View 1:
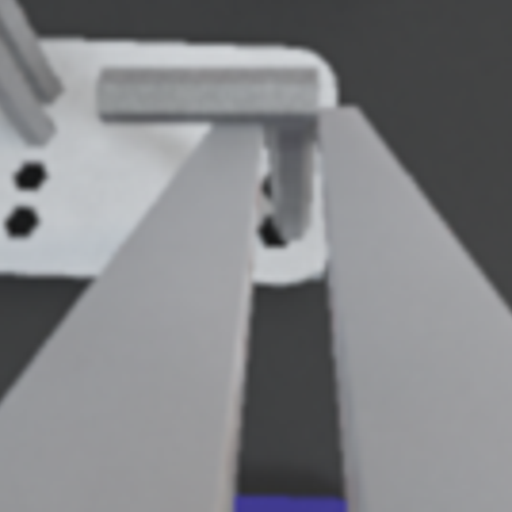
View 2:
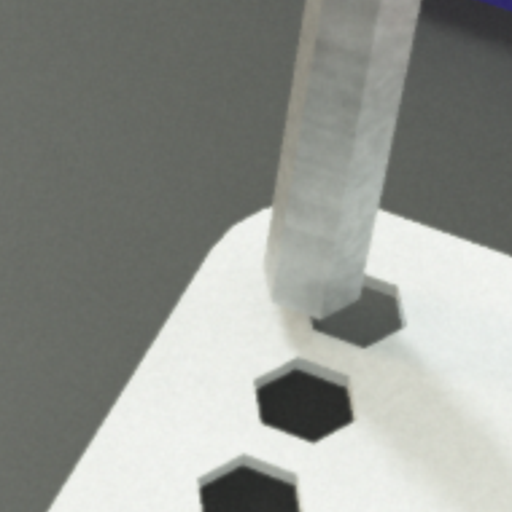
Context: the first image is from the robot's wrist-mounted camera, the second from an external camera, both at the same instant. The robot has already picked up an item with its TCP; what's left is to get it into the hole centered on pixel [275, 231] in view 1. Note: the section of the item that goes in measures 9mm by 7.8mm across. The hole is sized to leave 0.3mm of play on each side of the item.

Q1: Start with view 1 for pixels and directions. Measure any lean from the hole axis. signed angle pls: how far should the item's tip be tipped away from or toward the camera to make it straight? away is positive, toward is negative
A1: -2°
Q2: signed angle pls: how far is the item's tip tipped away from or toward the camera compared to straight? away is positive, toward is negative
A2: +2°
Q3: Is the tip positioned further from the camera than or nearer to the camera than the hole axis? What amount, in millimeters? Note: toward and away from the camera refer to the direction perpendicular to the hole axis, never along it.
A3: 1.1 mm further
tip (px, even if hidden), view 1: [292, 224]
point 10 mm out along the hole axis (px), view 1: [275, 219]
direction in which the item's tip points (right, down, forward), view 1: [-0.01, 0.43, 0.90]
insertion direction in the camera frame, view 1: [-0.02, 0.46, 0.89]
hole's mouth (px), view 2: [356, 307]
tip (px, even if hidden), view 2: [310, 286]
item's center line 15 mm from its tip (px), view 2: [333, 160]
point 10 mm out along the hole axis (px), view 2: [370, 228]
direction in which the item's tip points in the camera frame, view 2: [-0.10, 0.72, 0.69]
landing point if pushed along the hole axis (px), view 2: [307, 301]
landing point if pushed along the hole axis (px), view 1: [292, 227]
